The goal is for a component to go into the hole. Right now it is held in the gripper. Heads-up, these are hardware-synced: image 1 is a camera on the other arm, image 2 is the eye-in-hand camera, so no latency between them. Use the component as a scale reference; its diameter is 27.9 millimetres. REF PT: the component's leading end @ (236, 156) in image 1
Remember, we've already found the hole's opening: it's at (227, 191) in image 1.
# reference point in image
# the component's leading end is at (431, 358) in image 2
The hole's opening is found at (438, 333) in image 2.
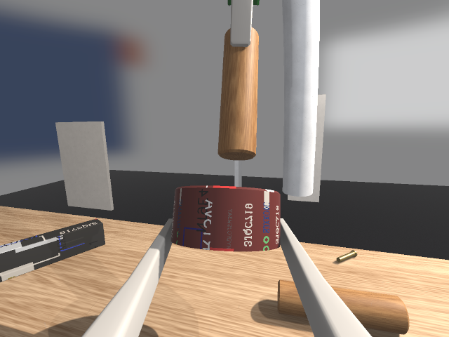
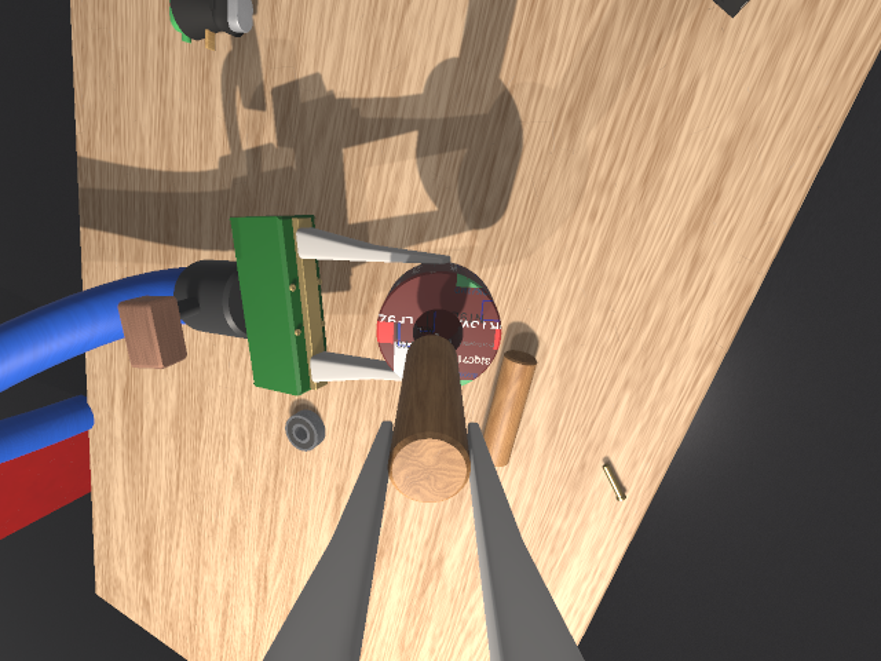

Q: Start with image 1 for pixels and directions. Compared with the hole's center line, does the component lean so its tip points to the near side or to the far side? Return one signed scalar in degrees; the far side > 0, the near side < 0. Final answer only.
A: -1
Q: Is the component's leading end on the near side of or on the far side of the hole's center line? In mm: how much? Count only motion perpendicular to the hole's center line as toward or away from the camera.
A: 3 mm to the near side
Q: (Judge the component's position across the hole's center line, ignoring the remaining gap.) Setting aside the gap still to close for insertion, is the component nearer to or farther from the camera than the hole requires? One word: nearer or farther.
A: nearer
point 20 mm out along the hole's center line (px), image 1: (228, 163)
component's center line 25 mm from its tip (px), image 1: (238, 124)
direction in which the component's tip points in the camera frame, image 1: [-0.05, 0.98, -0.19]
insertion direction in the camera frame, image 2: [0.01, -0.31, 0.95]
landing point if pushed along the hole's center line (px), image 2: (432, 342)
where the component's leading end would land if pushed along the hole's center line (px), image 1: (235, 191)
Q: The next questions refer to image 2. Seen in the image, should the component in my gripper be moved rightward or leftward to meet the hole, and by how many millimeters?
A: Rightward, 3 mm
